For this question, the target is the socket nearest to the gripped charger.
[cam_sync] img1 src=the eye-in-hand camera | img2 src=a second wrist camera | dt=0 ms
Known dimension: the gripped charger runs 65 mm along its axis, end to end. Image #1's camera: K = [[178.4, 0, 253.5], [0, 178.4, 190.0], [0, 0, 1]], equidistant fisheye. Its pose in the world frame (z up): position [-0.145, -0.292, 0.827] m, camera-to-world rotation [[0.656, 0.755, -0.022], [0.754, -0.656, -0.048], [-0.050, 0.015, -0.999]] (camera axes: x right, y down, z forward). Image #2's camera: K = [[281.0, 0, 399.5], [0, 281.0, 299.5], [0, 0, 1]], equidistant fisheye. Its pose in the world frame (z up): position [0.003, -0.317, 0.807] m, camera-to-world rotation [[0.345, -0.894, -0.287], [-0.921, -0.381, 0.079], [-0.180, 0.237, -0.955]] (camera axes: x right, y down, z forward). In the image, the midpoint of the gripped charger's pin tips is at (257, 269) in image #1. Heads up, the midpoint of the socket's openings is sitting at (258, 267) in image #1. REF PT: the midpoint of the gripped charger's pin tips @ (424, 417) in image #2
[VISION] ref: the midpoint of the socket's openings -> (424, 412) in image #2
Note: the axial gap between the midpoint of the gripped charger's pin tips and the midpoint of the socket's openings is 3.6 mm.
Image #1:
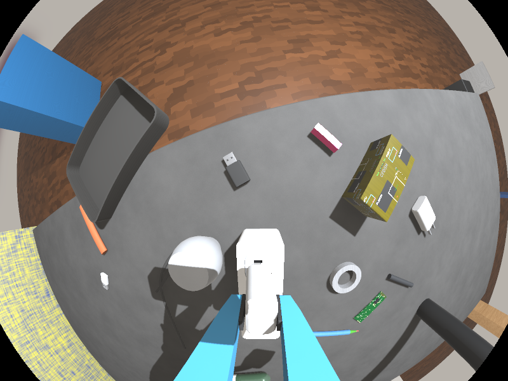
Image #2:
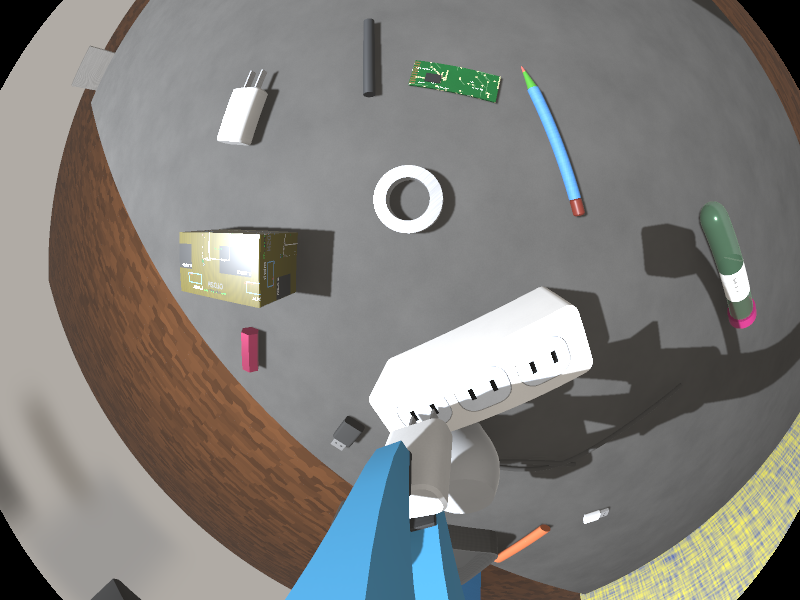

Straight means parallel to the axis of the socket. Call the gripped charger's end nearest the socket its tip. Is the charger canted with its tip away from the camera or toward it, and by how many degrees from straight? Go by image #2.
Tip away from the camera, 4°
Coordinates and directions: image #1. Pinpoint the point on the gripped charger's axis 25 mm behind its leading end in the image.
(258, 284)
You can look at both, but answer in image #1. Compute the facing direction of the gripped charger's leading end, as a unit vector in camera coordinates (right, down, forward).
[-0.02, -0.04, 1.00]
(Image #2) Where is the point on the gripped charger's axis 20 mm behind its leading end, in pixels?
(420, 438)
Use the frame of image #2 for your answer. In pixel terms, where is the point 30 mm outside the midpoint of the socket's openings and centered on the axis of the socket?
(417, 448)
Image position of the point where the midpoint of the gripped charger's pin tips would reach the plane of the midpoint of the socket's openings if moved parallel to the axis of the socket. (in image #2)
(425, 413)
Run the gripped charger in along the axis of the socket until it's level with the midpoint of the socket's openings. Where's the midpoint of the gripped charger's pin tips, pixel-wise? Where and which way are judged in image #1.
(257, 268)
